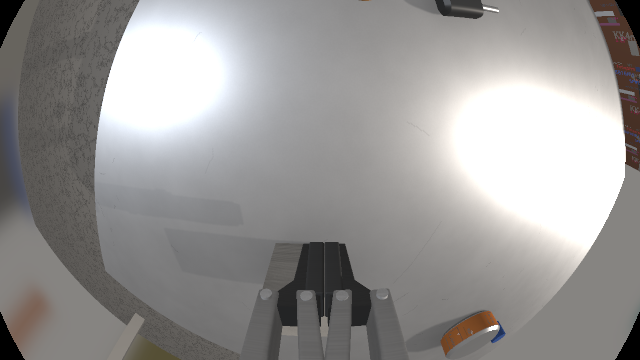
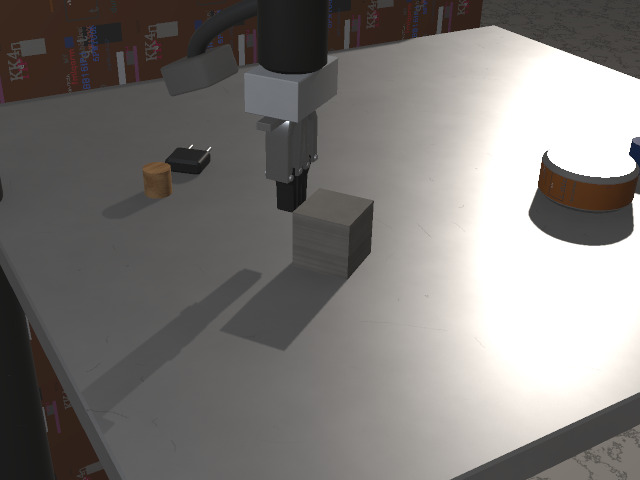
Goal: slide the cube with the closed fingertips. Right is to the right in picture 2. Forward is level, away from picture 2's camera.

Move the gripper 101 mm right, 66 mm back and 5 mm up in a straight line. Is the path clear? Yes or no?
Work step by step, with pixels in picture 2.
Path of the gripper's tip: (291, 205) to (428, 243)
Height above the table: 32 mm to 38 mm
After 9 mm, a finger hits the cube at (313, 193).
Answer: No
